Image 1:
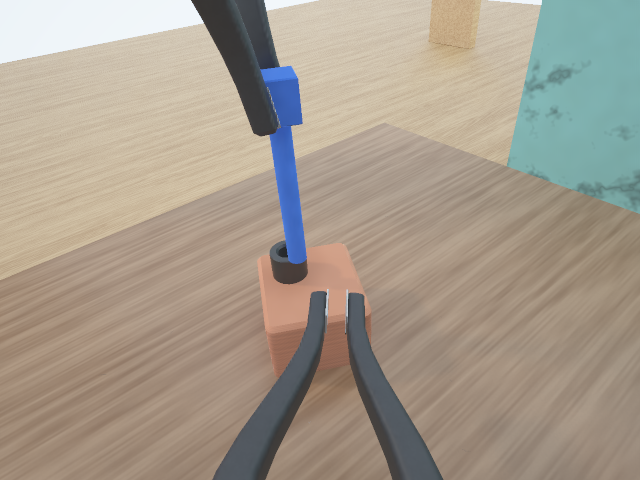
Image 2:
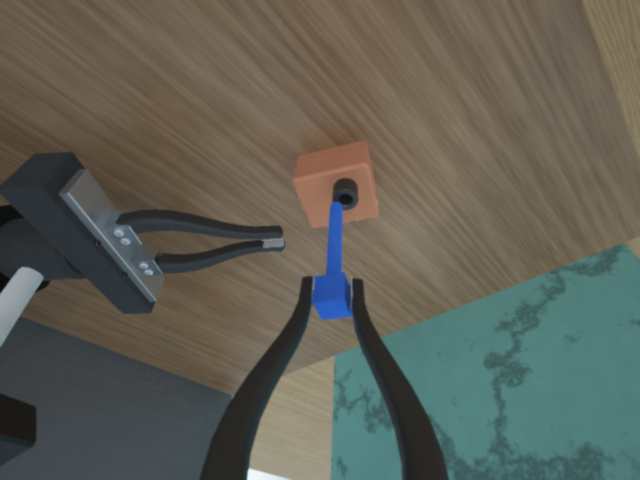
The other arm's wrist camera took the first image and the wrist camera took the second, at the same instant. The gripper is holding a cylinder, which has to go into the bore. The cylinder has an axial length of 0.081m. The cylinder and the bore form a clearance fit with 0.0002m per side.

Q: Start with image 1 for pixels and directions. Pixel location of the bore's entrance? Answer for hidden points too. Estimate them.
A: (287, 250)
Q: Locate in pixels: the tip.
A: (297, 257)
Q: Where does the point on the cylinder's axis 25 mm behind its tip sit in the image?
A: (291, 211)
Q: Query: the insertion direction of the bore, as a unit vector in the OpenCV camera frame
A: [0.06, 0.80, 0.60]
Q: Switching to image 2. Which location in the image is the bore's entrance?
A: (345, 200)
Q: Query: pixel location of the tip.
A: (336, 207)
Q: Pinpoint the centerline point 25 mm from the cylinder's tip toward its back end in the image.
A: (335, 232)
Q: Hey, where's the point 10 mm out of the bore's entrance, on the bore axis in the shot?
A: (345, 210)
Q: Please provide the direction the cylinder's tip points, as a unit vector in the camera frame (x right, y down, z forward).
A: [0.06, -0.68, 0.73]
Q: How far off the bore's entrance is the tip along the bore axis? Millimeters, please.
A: 0.2 mm
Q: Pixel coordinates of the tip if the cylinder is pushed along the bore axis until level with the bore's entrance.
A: (336, 206)
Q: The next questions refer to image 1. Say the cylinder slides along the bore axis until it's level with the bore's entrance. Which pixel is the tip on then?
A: (297, 258)
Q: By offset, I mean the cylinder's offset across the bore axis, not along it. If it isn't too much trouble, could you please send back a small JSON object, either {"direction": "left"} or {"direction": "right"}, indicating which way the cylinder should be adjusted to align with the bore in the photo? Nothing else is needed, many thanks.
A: {"direction": "left"}
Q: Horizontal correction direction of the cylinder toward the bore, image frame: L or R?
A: L
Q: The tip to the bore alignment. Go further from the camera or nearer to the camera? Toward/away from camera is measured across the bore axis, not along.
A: Further
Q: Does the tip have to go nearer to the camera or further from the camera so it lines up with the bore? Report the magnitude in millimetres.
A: Further, 6.8 mm
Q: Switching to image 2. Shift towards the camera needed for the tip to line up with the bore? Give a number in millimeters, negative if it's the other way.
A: +5.5
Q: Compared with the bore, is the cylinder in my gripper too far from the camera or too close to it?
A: It's too far from the camera.
